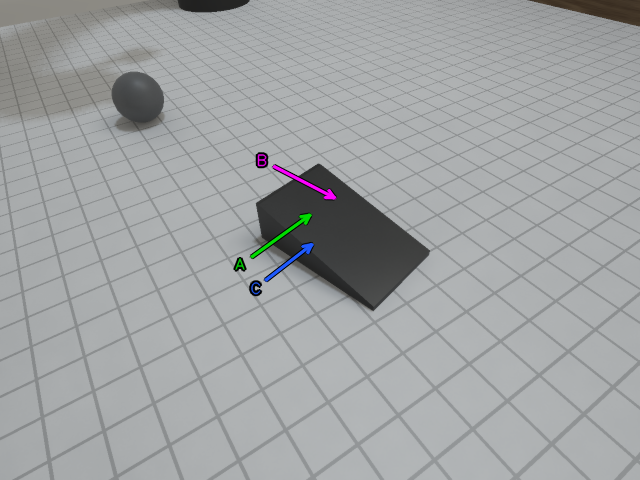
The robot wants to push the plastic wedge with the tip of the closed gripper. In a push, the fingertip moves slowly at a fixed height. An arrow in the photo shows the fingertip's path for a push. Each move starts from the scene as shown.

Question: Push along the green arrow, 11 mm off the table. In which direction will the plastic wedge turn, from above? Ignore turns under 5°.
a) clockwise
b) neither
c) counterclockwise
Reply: a

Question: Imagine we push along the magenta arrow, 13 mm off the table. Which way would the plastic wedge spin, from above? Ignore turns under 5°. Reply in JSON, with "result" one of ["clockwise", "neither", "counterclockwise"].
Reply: {"result": "clockwise"}

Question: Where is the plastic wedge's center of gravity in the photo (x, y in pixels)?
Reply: [328, 226]
